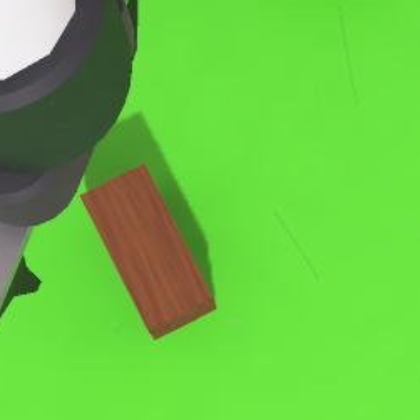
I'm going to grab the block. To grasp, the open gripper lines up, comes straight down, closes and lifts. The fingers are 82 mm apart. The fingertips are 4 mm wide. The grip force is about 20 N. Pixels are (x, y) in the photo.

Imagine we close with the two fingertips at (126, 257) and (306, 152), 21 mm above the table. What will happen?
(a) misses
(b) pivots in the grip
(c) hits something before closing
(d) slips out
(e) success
c
